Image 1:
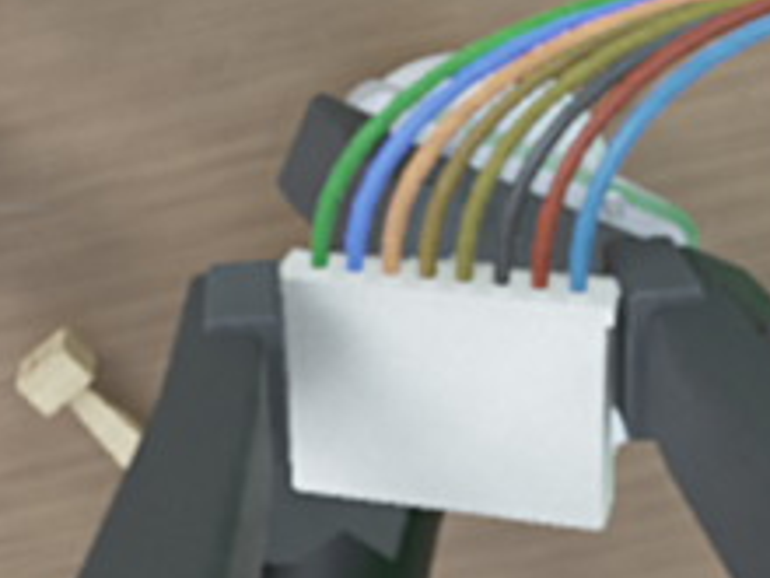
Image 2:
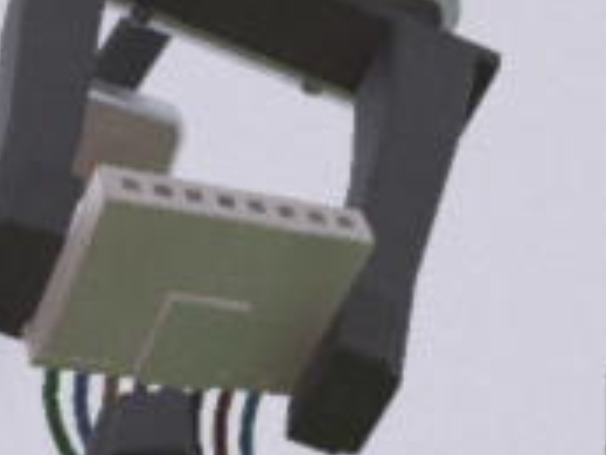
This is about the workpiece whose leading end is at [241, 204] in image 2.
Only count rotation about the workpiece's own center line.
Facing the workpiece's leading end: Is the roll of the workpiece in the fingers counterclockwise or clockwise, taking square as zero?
Counterclockwise
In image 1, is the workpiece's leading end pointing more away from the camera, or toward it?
Away
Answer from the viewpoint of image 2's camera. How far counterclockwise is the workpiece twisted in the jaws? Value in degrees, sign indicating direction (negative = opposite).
21
